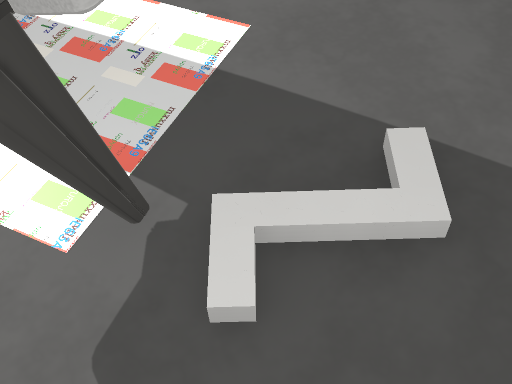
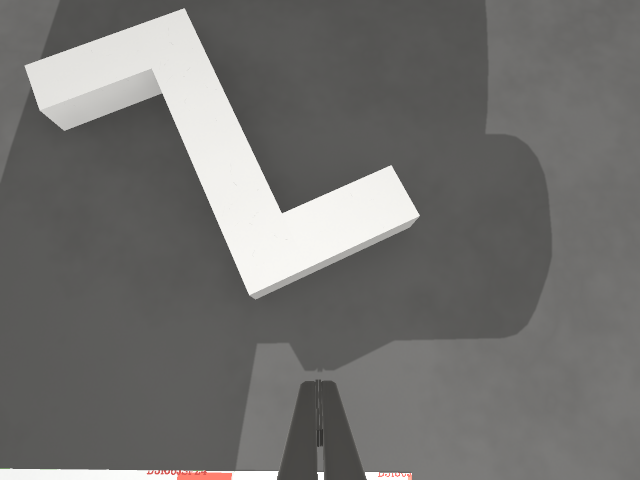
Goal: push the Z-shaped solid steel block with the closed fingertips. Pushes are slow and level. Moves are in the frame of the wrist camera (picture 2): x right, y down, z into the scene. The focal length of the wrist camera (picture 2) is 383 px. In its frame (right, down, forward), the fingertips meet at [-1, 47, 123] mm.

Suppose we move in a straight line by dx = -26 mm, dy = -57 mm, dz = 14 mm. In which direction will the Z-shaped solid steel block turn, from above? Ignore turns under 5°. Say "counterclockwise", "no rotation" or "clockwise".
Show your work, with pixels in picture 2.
The push goes from [318, 387] to [245, 212].
In picture 2, it goes mostly up.
The center of mass is at [218, 147].
The push's line passes through the center of mass.
Pushing up, through the center of mass, slides it with almost no turn.
Answer: no rotation

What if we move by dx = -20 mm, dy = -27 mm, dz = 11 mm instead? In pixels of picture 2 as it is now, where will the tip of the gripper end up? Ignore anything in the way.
[262, 297]

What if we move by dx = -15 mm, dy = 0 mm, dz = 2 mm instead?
[273, 384]

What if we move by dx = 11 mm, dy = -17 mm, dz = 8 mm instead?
[351, 328]

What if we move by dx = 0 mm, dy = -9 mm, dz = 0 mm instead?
[318, 359]
